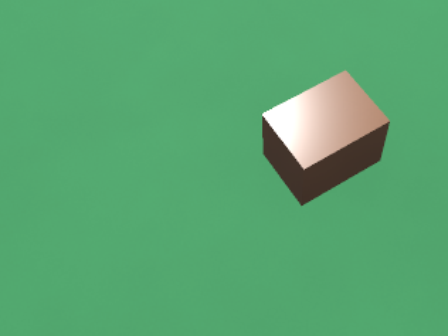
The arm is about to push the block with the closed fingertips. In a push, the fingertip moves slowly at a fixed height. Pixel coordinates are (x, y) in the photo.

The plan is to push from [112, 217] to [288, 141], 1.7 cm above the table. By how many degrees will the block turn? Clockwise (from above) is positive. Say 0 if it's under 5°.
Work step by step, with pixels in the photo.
In the photo, it goes mostly right.
The center of mass is at [323, 138]. Projected to the push's height, it's at [324, 126].
The push's line passes through the center of mass.
Pushing right, through the center of mass, slides it with almost no turn.
Answer: 0
